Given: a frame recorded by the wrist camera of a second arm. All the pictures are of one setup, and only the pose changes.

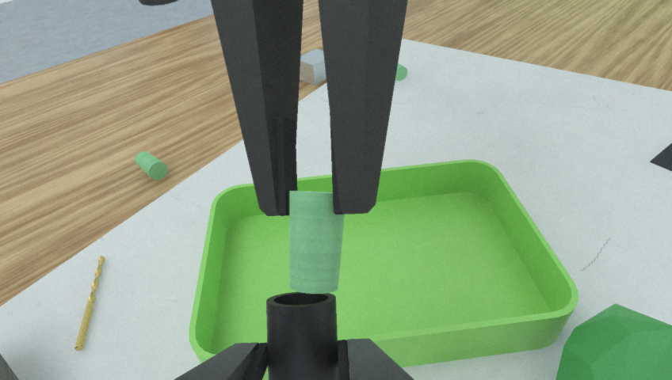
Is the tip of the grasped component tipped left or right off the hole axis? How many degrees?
4° left
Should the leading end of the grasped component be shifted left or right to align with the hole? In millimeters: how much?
3.0 mm left
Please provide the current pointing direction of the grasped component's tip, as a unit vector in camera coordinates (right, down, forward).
[-0.05, 1.00, 0.01]

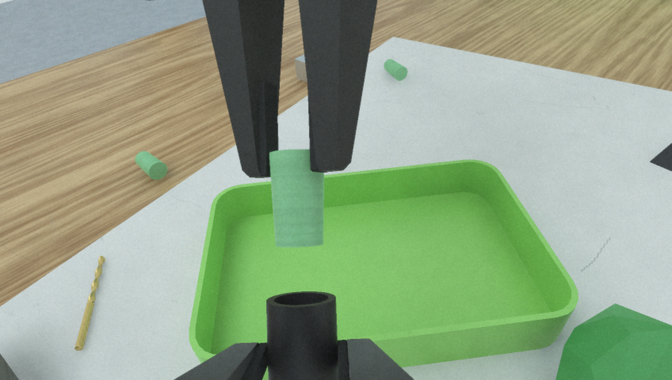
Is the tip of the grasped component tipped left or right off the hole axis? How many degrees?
0°
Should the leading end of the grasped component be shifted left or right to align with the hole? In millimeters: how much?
0.0 mm
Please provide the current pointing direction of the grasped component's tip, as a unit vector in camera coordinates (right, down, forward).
[0.04, 1.00, -0.04]

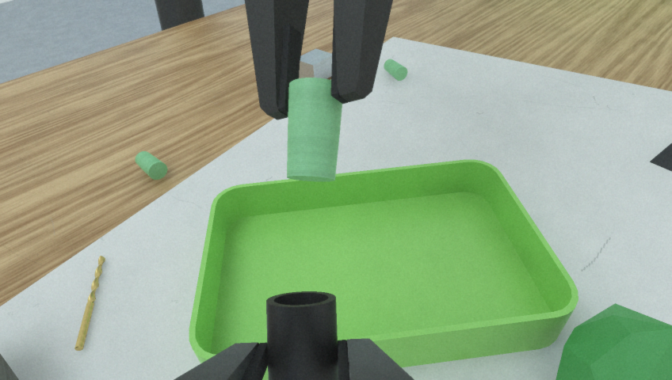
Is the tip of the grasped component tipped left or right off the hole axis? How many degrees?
5° left
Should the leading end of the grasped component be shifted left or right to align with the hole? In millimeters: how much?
3.2 mm left
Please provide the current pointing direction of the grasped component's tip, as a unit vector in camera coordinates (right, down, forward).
[-0.06, 1.00, -0.08]

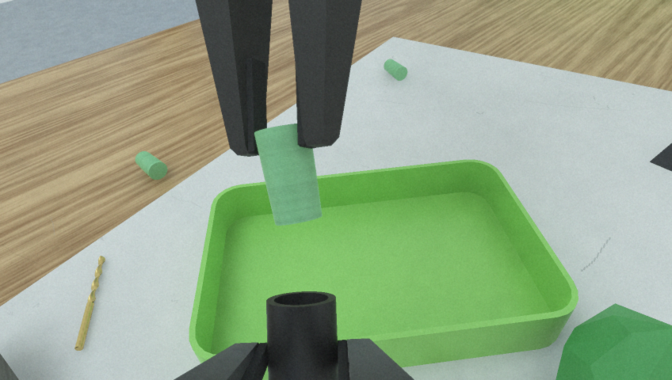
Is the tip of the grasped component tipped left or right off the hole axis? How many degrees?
9° right
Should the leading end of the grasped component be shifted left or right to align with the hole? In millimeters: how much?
0.0 mm
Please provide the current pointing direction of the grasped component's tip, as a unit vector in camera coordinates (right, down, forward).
[0.18, 0.98, 0.06]
